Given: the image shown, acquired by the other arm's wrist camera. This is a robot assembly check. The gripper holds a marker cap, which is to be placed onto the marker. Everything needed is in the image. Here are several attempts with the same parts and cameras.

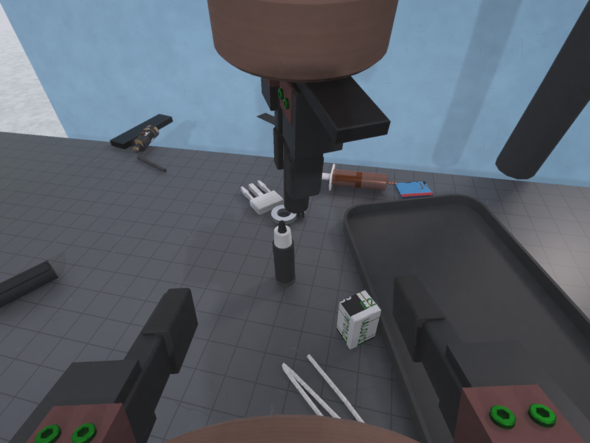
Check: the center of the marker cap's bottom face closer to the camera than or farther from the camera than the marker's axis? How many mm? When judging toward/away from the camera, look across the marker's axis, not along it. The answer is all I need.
Farther, 5.0 mm
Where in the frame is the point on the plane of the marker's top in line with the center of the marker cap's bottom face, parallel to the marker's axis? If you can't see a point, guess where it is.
x=296, y=216
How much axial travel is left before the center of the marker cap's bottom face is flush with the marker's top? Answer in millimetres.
10.5 mm

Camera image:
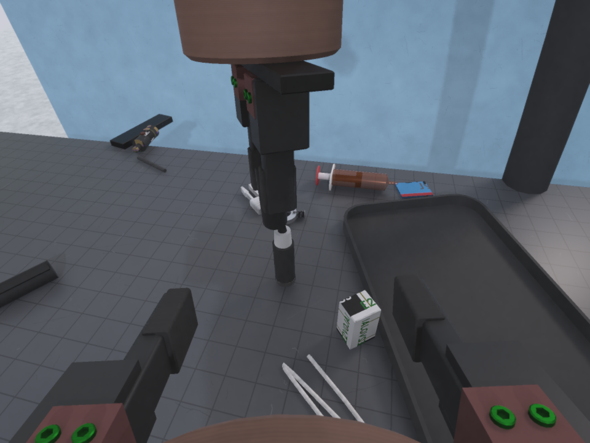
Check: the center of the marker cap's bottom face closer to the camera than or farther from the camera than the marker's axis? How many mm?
Closer, 1.0 mm
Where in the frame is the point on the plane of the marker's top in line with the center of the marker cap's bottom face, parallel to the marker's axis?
x=275, y=223
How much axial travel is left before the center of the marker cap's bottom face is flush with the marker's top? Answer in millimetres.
2.6 mm

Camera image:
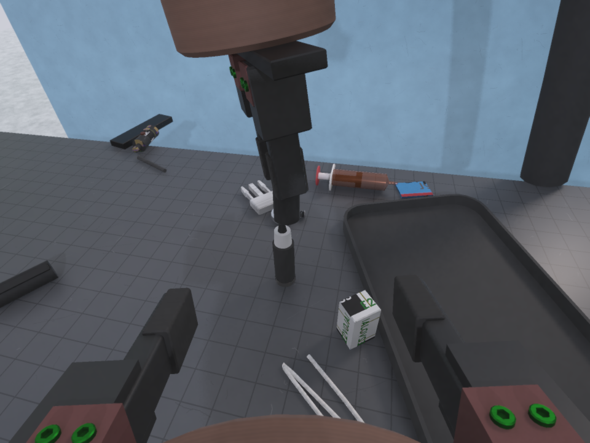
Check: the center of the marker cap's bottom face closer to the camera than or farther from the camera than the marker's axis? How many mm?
Closer, 7.9 mm
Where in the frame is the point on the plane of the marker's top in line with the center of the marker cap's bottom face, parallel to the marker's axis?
x=287, y=229
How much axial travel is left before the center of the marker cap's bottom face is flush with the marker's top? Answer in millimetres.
9.7 mm

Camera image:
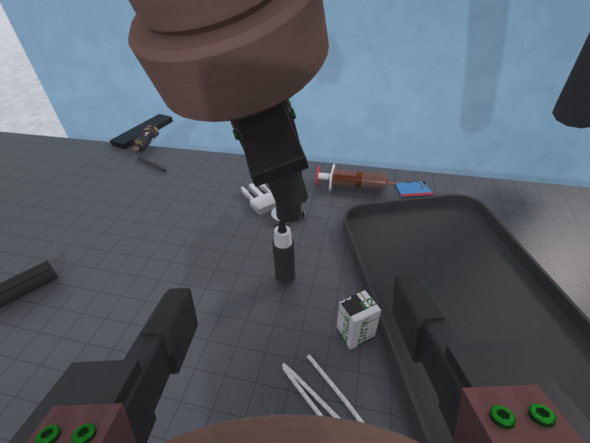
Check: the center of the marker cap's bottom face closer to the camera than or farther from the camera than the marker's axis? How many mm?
Farther, 0.3 mm
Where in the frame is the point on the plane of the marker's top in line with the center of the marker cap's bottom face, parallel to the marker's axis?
x=289, y=221
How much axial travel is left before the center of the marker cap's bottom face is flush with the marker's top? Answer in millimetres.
6.1 mm

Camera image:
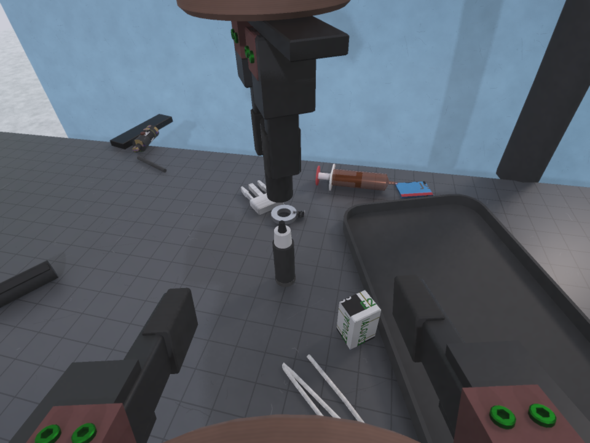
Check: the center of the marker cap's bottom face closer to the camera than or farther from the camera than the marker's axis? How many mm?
0.0 mm
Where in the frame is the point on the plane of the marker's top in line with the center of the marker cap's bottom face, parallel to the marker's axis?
x=281, y=222
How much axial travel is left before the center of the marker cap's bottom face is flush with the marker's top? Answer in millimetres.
22.6 mm
